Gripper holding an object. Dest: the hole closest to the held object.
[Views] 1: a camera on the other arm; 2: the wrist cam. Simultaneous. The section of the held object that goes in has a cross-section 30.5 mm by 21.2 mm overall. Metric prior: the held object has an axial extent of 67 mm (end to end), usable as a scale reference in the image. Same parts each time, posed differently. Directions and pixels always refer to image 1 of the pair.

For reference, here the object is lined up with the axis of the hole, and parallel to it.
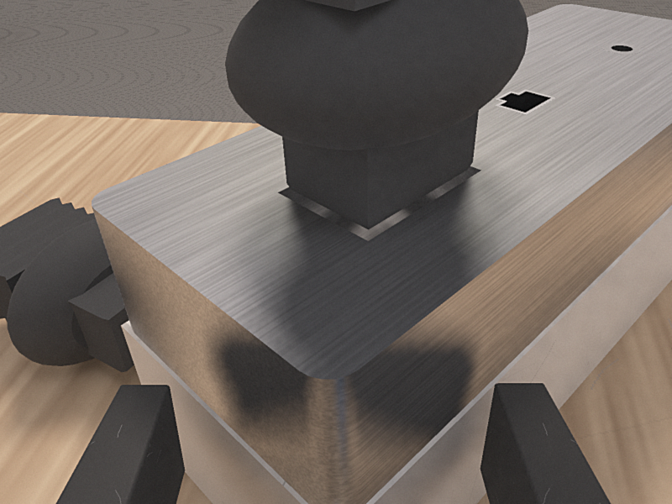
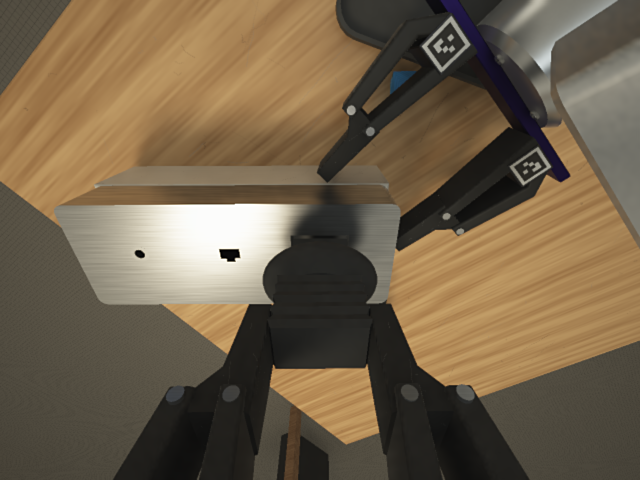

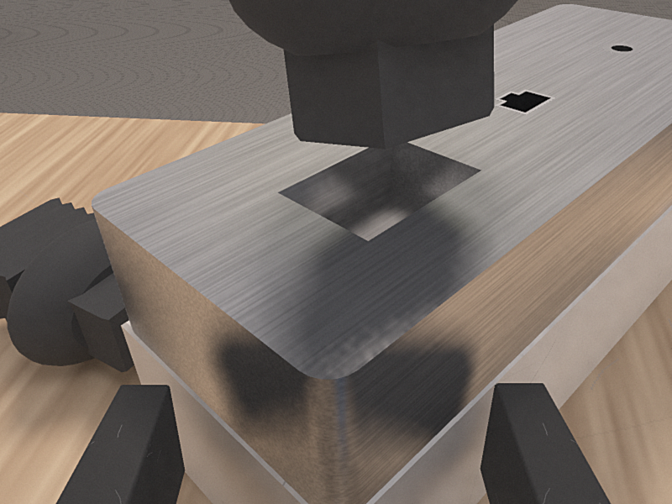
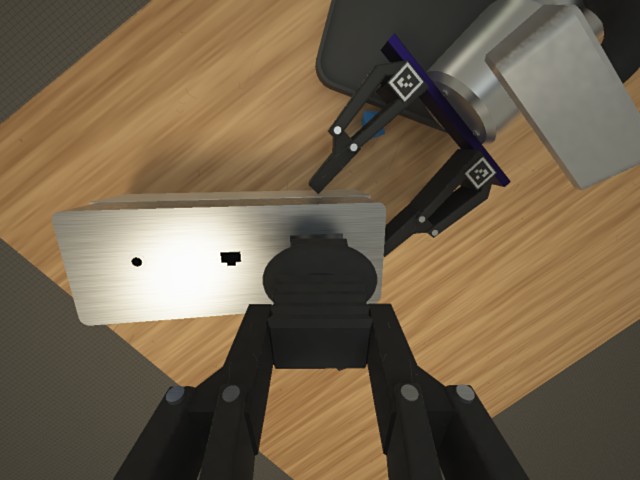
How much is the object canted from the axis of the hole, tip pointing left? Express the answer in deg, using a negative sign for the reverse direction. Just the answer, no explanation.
-5.0
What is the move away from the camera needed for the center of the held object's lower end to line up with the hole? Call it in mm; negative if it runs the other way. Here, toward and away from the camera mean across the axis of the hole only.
2.3
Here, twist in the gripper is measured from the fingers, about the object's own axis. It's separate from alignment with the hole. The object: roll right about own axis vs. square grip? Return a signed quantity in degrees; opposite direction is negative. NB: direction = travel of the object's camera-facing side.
0.0
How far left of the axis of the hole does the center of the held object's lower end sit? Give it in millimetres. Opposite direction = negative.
-2.7
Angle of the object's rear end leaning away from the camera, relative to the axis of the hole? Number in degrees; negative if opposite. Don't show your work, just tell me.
14.8
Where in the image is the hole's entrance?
[381, 181]
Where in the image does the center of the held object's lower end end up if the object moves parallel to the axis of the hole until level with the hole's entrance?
[395, 187]

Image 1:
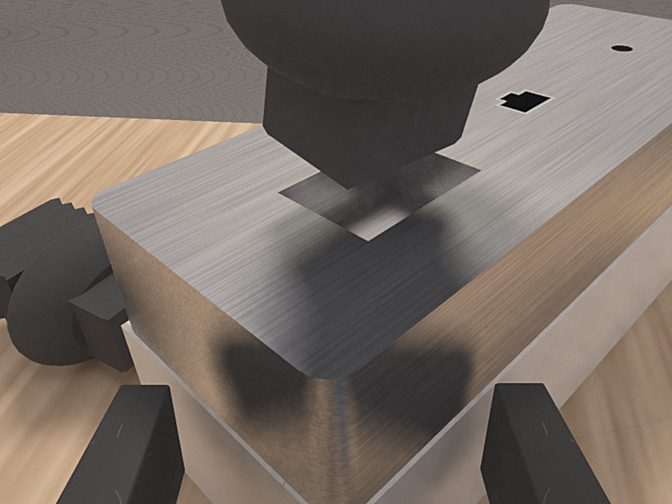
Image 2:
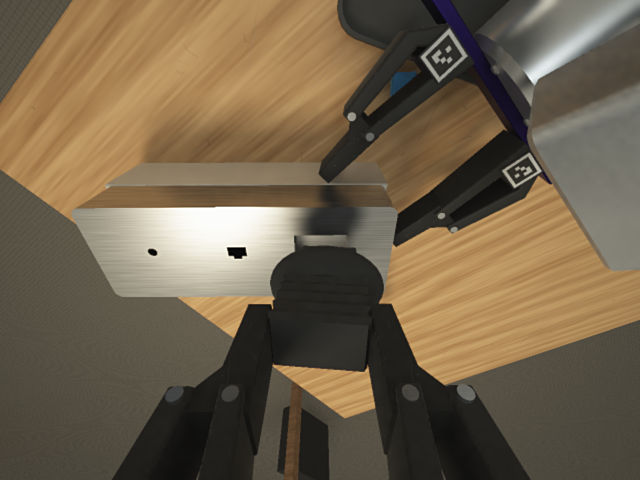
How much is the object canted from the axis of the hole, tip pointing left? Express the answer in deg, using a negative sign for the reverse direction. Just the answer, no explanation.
11.0
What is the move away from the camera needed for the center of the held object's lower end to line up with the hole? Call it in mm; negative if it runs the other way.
3.3
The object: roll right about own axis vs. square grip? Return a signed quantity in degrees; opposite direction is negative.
-0.5
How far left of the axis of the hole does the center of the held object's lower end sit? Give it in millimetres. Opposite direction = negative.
3.3
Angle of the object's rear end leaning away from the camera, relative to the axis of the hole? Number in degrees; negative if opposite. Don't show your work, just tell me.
-2.8
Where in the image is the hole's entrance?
[381, 181]
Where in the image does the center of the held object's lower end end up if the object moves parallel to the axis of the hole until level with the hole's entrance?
[364, 189]

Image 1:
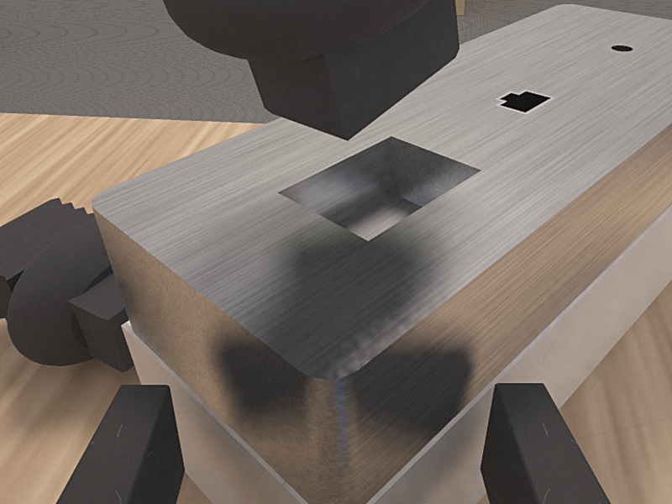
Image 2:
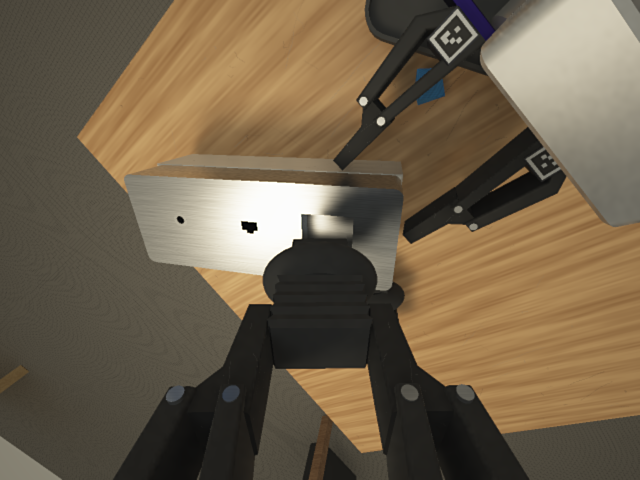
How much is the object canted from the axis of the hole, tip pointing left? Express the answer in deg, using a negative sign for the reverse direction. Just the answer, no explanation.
-10.6
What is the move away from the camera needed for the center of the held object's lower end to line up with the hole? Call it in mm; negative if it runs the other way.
-3.7
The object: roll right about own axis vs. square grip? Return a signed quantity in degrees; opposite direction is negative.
0.0
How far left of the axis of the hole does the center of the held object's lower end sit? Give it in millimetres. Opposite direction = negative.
3.5
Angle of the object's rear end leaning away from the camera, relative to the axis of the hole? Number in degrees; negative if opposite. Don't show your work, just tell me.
-7.6
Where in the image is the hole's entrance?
[381, 181]
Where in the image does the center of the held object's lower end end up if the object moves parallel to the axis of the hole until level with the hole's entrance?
[363, 172]

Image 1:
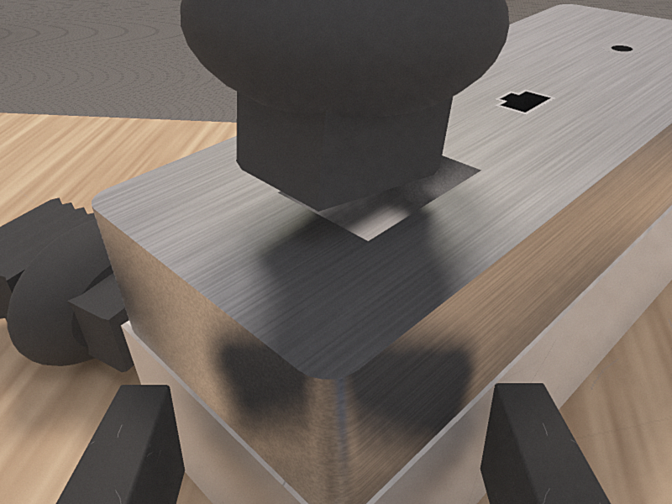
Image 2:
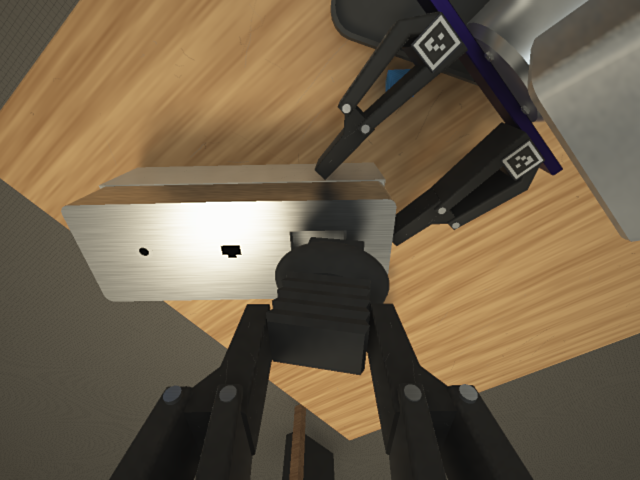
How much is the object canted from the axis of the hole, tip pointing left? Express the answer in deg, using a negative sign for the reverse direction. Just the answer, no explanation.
7.1
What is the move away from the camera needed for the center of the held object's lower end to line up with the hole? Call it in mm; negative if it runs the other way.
7.7
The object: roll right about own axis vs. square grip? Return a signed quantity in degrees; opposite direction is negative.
0.0
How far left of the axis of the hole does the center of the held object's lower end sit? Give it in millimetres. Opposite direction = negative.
7.7
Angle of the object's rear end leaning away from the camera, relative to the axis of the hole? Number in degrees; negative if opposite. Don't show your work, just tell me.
7.4
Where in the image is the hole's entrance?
[381, 181]
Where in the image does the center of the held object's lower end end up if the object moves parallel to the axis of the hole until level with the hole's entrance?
[341, 202]
